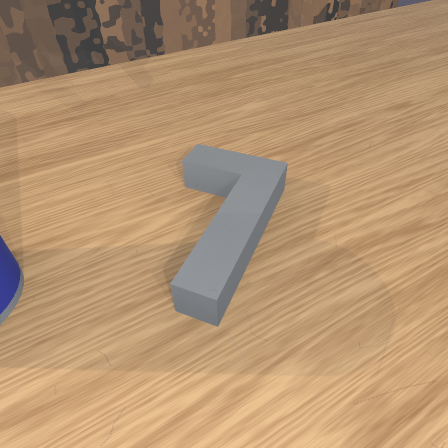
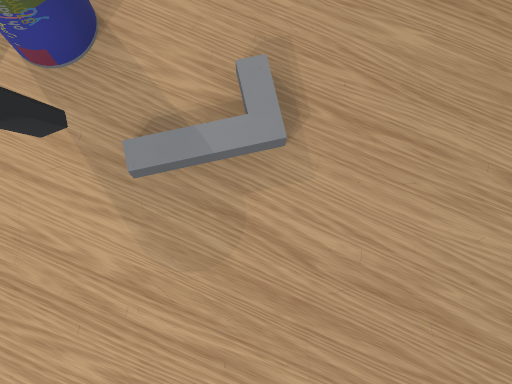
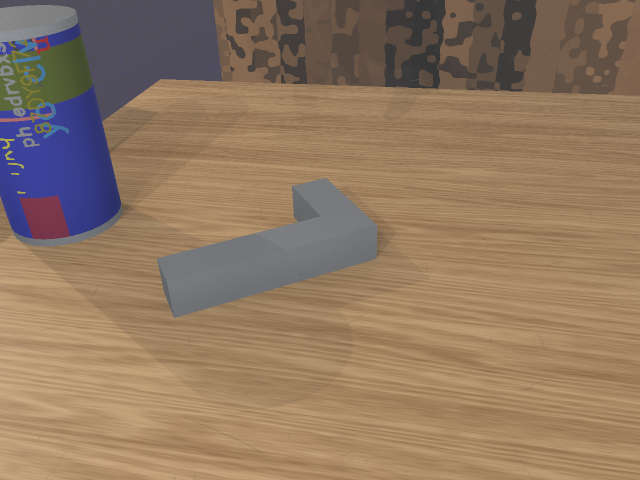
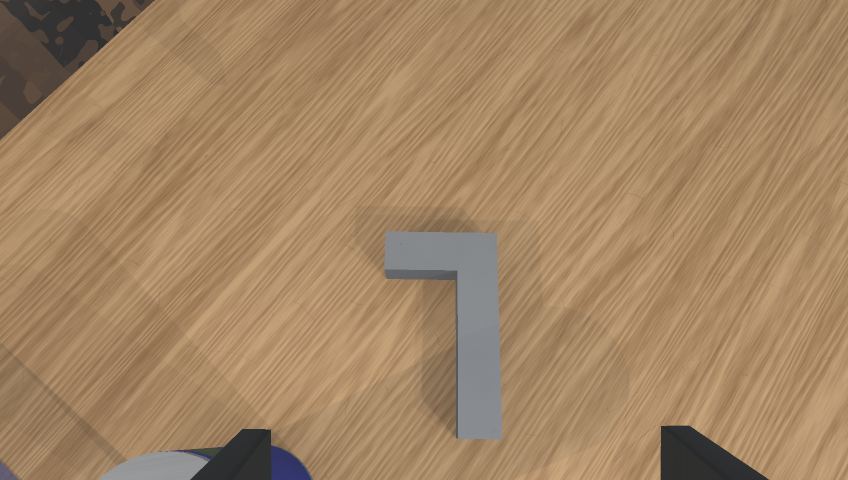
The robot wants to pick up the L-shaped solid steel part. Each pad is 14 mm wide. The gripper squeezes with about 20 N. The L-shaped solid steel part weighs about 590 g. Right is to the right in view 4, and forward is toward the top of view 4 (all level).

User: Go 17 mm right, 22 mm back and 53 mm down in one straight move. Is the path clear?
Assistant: Yes
